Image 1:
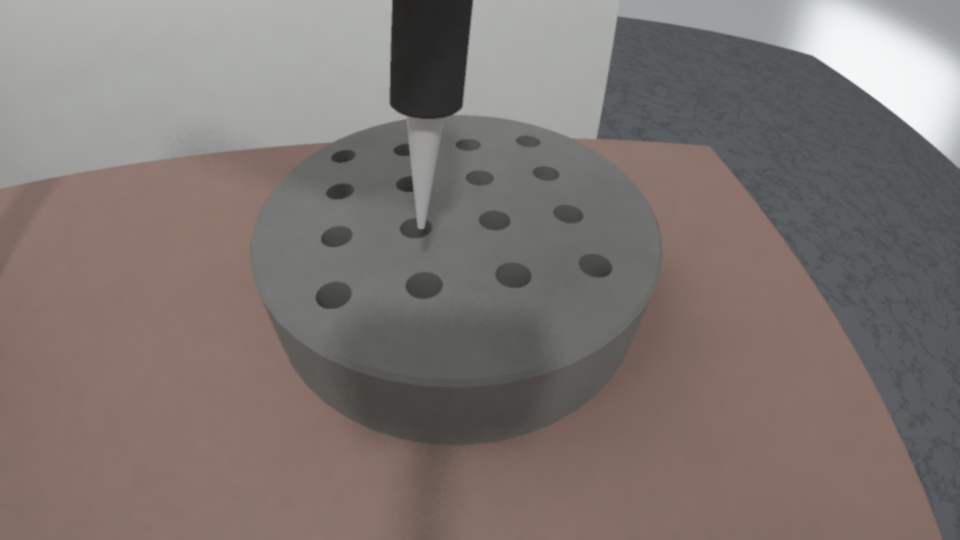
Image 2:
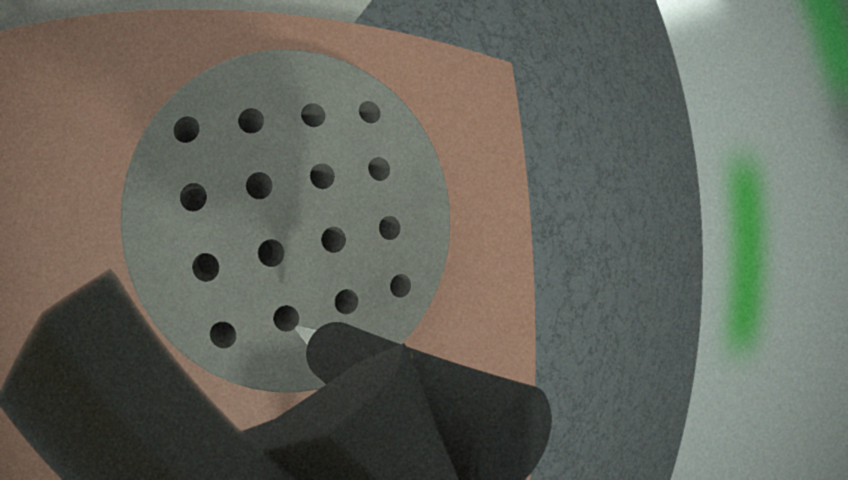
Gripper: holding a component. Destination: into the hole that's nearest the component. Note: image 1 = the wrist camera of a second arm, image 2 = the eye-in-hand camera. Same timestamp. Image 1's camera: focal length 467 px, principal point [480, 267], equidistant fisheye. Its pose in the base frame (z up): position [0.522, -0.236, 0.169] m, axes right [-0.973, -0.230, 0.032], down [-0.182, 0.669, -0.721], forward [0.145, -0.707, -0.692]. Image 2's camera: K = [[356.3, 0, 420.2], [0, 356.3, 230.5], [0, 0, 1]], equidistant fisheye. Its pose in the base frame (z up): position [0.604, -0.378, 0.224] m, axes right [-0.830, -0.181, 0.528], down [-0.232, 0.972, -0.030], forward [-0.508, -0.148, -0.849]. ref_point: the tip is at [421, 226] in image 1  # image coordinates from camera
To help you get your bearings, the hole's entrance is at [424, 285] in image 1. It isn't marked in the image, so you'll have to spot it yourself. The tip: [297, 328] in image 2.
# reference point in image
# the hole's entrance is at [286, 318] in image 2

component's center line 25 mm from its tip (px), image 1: [423, 160]
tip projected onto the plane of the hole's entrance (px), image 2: [286, 316]

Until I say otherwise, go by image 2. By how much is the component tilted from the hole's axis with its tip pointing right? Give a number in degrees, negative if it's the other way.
-4.0

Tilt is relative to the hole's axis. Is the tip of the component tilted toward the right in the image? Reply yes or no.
no

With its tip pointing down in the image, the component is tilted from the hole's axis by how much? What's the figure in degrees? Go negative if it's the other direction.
2.0

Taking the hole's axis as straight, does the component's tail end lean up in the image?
yes
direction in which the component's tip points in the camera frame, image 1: [-0.10, 0.74, 0.66]
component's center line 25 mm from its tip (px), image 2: [316, 340]
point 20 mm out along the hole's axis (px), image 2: [294, 327]
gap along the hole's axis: 26 mm
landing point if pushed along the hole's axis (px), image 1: [425, 283]

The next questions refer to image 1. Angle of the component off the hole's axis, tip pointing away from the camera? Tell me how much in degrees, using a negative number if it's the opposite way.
-1.4
